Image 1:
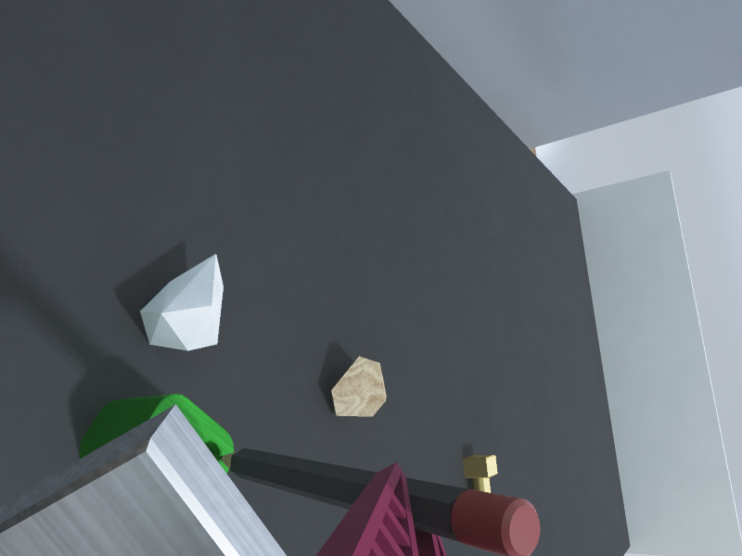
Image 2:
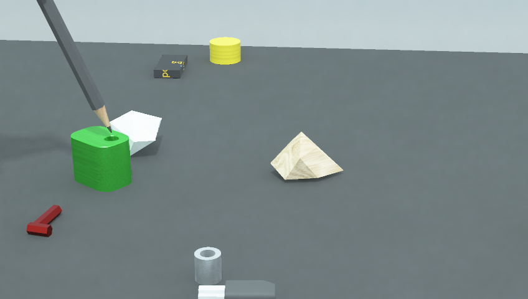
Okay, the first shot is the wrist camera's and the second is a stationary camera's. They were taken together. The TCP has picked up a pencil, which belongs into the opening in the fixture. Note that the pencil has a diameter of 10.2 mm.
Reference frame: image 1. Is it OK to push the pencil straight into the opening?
No. Tilt the pencil's back end 5° toward the top of the picture and 21° away from the viewer, pivoting on its leading end. Move the pencil 0.8 mm toward the top of the picture and 0.6 mm toward the viewer. Then guide it straight in.
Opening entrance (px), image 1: [210, 455]
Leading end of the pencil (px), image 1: [220, 457]
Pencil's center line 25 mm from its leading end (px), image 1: [247, 464]
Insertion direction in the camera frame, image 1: [-0.84, 0.17, 0.52]
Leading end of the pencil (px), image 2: [111, 132]
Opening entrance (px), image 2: [111, 138]
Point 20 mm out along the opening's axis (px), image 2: [109, 112]
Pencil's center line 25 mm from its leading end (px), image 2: [96, 102]
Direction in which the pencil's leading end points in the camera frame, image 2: [0.37, 0.85, 0.37]
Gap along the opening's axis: 4.8 mm
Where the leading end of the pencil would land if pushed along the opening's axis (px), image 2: [111, 138]
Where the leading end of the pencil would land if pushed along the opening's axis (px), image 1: [211, 457]
